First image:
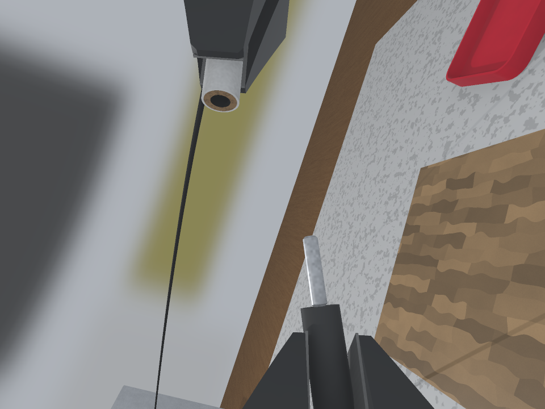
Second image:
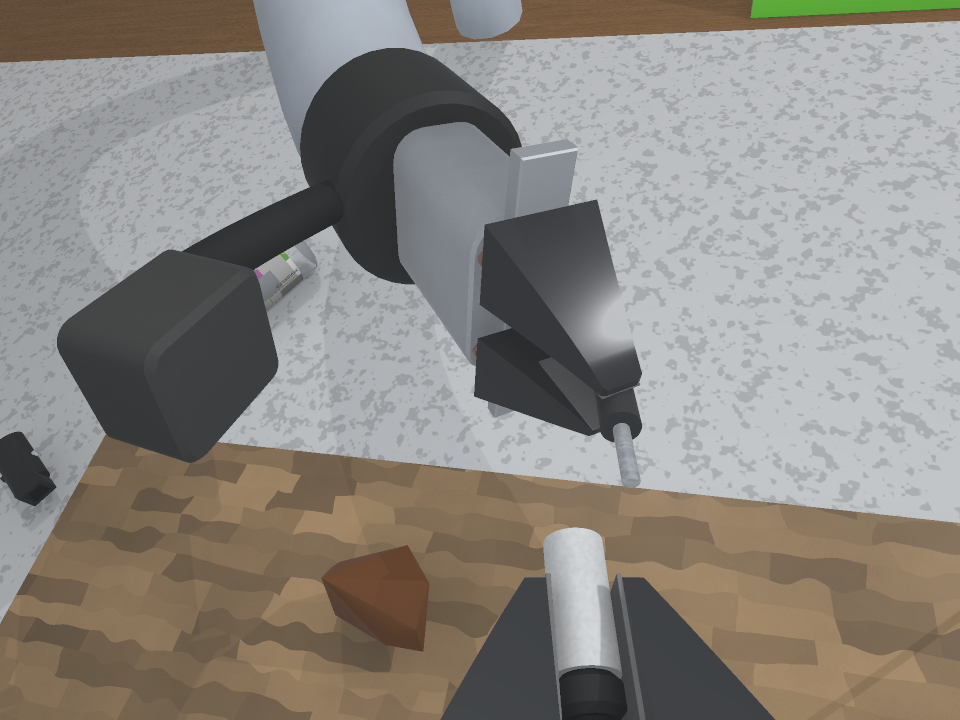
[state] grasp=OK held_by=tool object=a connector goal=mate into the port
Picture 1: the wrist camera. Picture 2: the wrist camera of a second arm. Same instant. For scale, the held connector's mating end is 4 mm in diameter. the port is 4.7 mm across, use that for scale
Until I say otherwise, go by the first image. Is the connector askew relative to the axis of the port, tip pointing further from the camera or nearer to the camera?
nearer
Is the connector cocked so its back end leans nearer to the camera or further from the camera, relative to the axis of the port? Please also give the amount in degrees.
3.2 deg further
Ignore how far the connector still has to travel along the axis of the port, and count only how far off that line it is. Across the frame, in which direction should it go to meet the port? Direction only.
left
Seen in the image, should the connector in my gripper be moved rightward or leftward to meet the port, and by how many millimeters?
Leftward, 24.2 mm
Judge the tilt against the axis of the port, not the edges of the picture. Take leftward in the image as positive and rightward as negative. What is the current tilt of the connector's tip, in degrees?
9.3°
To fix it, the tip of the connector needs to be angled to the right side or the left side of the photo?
It needs to be angled to the right side.
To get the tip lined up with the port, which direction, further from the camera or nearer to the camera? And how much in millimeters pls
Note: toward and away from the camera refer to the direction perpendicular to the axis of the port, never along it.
18.0 mm nearer
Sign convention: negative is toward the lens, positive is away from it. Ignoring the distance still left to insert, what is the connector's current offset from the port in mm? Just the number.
18.0
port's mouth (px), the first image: [220, 101]
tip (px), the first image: [309, 236]
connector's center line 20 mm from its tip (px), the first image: [320, 314]
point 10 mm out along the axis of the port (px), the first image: [216, 138]
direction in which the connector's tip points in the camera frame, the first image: [-0.12, -0.96, 0.24]
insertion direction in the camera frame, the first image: [0.04, -0.95, 0.30]
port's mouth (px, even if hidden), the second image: [572, 542]
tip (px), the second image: [631, 483]
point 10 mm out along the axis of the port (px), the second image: [566, 487]
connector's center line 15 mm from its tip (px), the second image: [622, 436]
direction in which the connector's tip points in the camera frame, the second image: [-0.05, 0.59, -0.81]
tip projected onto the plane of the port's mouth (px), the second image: [657, 610]
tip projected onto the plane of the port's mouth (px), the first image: [311, 145]
